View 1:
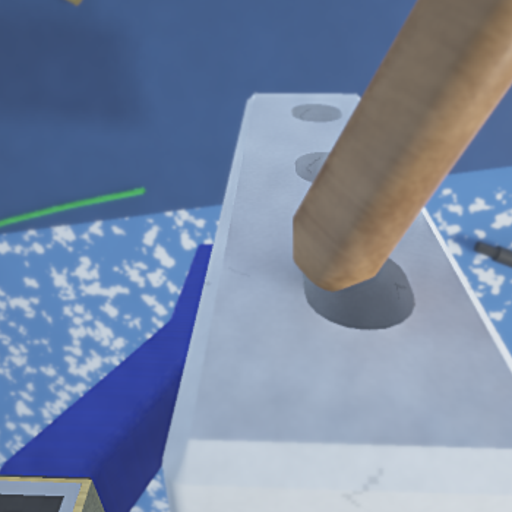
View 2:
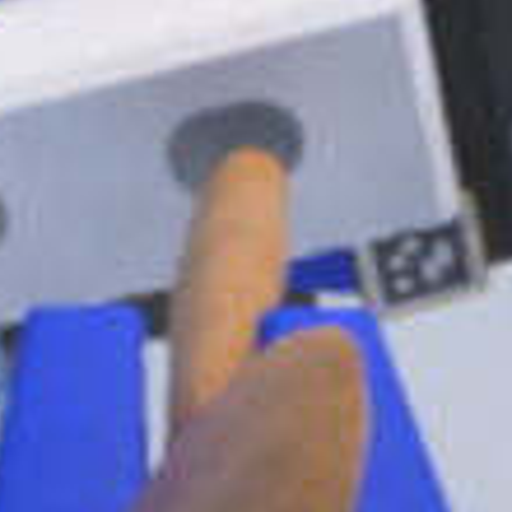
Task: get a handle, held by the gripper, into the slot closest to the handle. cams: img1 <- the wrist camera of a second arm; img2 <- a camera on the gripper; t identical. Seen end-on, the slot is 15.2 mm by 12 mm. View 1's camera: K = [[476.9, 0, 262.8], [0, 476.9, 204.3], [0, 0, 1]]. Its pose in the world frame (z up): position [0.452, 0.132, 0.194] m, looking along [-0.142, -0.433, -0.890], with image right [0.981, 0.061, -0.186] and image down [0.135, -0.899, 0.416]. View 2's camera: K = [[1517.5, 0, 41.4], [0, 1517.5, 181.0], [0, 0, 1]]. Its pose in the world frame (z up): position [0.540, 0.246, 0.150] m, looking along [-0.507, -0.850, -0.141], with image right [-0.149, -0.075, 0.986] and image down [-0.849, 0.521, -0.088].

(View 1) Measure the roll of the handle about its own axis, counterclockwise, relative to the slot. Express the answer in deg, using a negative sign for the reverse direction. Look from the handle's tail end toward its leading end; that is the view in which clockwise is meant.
+42
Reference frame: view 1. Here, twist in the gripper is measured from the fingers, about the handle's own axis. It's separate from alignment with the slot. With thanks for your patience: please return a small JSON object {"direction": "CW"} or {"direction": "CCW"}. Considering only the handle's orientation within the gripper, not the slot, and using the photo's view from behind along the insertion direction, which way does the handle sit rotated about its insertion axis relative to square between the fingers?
{"direction": "CW"}
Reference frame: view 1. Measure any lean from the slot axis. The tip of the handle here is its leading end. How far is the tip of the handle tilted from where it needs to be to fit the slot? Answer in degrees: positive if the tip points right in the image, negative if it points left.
-25°
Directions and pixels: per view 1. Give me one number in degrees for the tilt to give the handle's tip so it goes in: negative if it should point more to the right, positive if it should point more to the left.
-25°
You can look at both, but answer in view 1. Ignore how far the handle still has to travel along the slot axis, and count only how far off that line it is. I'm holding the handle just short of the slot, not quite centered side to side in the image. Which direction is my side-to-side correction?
Rightward.
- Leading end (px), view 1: (316, 270)
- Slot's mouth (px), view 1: (356, 283)
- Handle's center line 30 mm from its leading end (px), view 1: (481, 12)
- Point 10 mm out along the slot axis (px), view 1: (365, 205)
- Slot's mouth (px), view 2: (234, 150)
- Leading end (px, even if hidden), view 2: (242, 191)
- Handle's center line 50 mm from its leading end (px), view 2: (224, 306)
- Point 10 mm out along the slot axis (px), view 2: (242, 203)
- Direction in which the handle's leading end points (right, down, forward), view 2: [0.16, -0.17, 0.97]
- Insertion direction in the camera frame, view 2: [0.03, -0.56, 0.83]
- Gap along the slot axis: 1.4 mm
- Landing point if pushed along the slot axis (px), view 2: (241, 184)
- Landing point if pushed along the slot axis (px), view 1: (315, 280)
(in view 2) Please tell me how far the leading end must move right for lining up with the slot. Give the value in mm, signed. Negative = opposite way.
-0.2
